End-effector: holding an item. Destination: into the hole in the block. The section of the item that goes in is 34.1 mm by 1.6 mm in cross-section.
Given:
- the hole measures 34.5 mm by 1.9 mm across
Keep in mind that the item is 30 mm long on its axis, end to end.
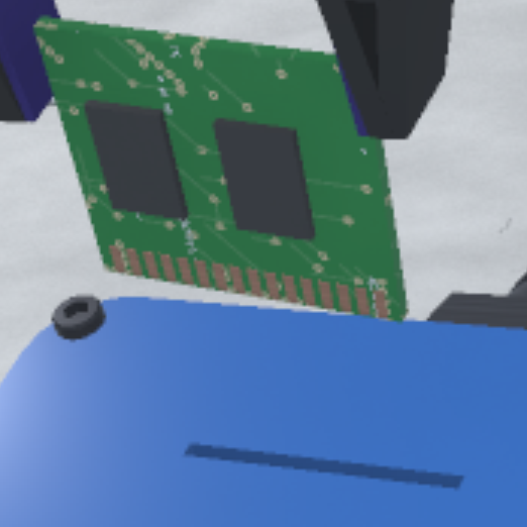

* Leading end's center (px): (253, 292)
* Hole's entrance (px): (319, 465)
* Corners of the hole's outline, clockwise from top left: (190, 443), (464, 476), (458, 488), (183, 455)
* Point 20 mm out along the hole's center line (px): (272, 329)
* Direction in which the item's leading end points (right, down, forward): [0.15, 0.60, 0.78]
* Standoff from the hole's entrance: 24.1 mm
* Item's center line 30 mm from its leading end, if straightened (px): (166, 42)
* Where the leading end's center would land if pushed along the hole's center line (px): (311, 458)
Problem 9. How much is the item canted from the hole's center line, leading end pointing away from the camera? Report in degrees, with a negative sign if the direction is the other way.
4
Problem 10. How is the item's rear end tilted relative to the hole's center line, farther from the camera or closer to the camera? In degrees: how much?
Closer, 4°
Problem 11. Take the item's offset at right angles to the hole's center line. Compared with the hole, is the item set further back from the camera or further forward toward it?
Further back
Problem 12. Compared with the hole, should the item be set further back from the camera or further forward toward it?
Further forward
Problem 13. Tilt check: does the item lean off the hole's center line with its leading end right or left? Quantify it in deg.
Left, 5°
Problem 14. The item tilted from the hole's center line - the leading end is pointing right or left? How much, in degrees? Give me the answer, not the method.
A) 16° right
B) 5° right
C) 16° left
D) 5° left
D
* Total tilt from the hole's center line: 6°
